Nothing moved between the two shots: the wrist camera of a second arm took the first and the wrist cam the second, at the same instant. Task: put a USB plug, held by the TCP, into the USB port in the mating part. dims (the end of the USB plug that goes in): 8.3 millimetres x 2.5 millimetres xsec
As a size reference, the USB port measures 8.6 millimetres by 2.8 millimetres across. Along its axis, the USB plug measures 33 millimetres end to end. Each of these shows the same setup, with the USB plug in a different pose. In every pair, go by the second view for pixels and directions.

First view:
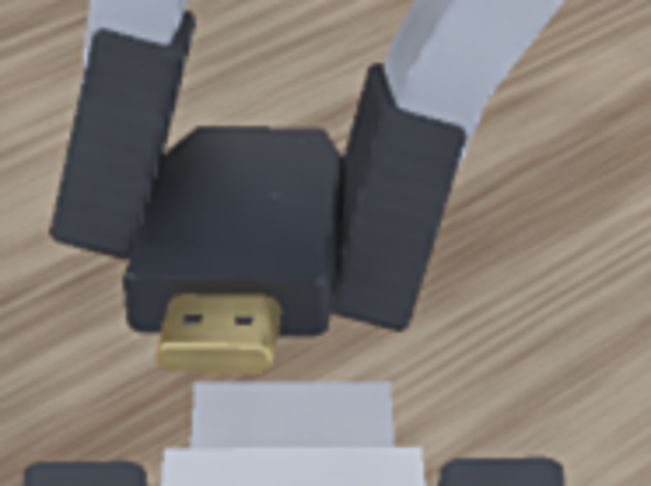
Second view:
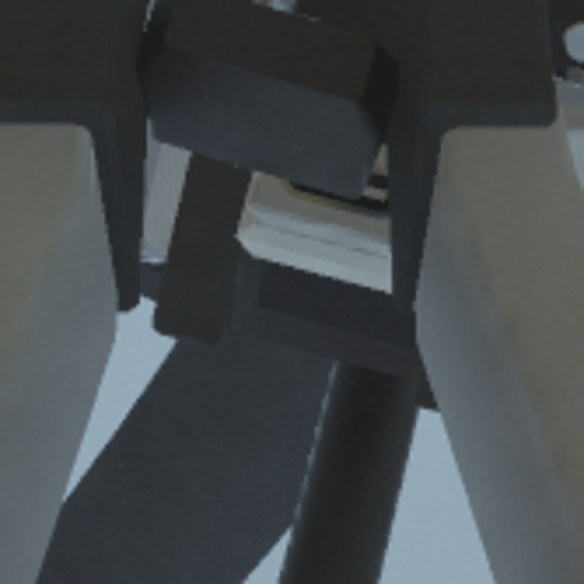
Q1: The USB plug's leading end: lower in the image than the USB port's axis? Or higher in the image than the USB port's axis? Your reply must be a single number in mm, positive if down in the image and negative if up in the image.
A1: -1.1
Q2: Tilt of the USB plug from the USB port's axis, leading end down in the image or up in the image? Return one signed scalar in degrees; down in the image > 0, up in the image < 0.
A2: 1
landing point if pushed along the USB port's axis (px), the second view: (270, 169)
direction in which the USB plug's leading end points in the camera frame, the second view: [0.04, 0.31, 0.95]

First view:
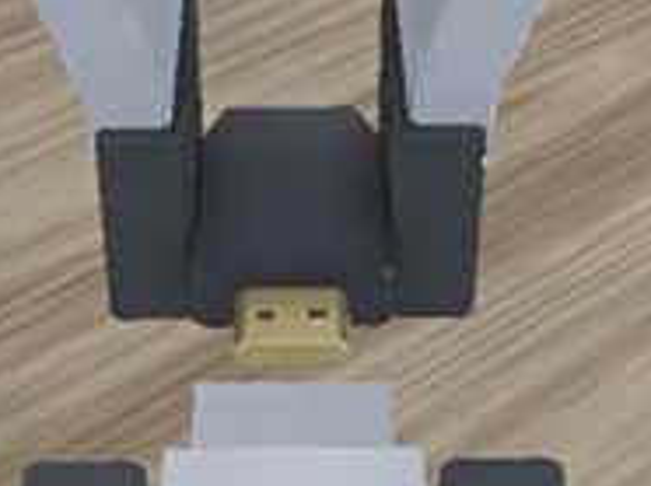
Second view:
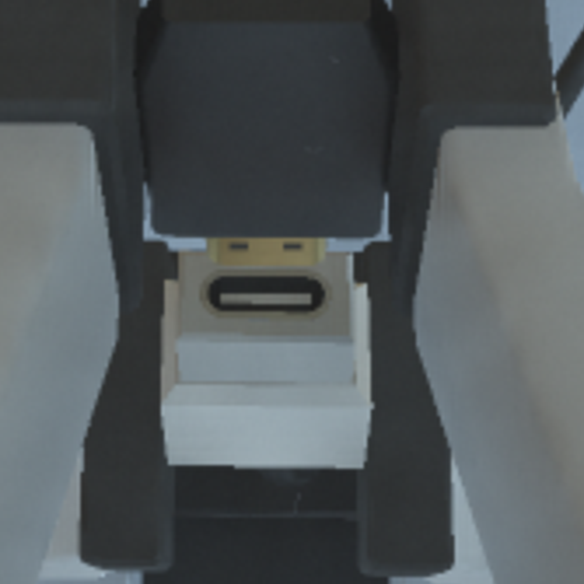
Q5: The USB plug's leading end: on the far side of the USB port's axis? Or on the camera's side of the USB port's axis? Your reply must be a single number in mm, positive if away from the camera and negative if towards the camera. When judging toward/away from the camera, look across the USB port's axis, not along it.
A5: 0.0
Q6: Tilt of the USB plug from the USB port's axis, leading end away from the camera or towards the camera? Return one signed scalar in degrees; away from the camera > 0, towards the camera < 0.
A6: 0
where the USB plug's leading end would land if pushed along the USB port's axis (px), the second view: (265, 294)
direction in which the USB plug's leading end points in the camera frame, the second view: [0.04, 0.58, 0.82]

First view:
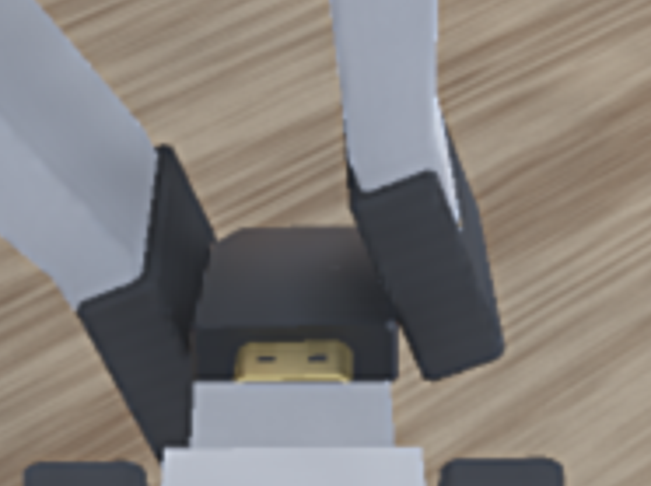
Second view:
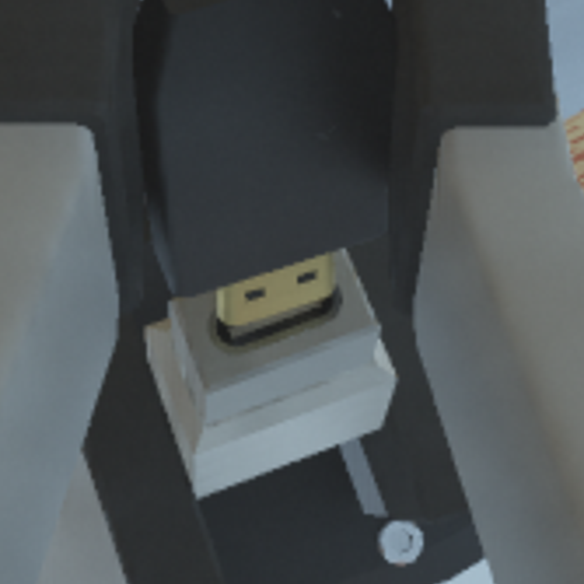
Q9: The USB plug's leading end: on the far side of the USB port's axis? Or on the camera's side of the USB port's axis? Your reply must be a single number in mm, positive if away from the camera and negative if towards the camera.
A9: 0.0
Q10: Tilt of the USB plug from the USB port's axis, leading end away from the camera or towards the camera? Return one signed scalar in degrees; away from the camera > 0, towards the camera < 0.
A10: -14
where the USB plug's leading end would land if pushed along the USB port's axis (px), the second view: (274, 313)
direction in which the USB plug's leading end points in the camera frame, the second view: [0.07, 0.70, 0.71]
